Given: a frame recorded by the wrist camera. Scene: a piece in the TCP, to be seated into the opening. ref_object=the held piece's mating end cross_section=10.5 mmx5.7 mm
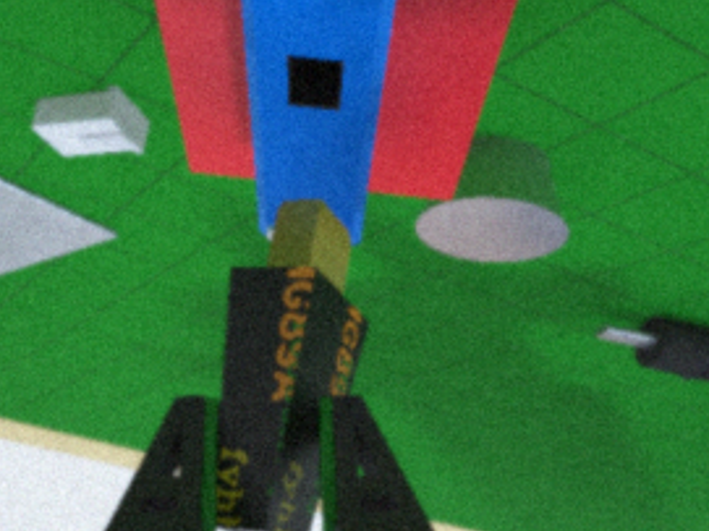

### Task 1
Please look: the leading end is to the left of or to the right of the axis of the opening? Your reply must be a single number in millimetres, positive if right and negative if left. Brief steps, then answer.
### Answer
Leading end at [317, 215], opening at [314, 84]
Gap along the axis ≈ 20.1 mm
Pushed straight in, it lands at [335, 77]
Its miss has a component of 19.7 px right
Scale that way ≈ 7.54 px/mm
Offset = 19.7 / 7.54 = 2.6 mm
So: +2.6
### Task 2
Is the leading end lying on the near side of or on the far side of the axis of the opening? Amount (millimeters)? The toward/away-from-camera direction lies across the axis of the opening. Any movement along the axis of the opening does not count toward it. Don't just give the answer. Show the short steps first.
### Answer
Leading end at [317, 215], opening at [314, 84]
Gap along the axis ≈ 20.1 mm
Pushed straight in, it lands at [335, 77]
Its miss has a component of 9.6 px to the near side
Scale that way ≈ 4.16 px/mm
Offset = 9.6 / 4.16 = 2.3 mm
So: 2.3 mm to the near side
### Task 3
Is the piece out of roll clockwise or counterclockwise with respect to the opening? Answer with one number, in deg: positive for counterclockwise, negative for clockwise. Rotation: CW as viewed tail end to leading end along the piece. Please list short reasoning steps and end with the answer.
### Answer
Across its leading end, its midline runs from [299, 216] to [335, 215]
Matched to the opening, that would run from [297, 212] to [336, 218]
So it's rolled about 24° counterclockwise
So: +24
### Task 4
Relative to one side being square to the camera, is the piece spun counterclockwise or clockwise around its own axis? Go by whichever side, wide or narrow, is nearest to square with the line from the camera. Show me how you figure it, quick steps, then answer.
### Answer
Across its leading end, its midline runs from [299, 216] to [335, 215]
Square to the camera, that would run from [298, 212] to [336, 219]
So it's rolled about 27° counterclockwise
So: Counterclockwise
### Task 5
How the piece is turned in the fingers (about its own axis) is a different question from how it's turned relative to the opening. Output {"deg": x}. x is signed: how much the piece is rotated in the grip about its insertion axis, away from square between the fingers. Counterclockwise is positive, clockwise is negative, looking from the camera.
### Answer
{"deg": 25}
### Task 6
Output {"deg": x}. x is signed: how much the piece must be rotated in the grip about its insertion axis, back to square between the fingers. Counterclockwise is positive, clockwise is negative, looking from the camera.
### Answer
{"deg": -25}
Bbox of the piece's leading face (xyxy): [284, 198, 348, 231]
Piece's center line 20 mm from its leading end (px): [290, 366]
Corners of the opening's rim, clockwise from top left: [289, 56], [341, 62], [338, 109], [290, 104]
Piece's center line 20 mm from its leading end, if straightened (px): [297, 367]
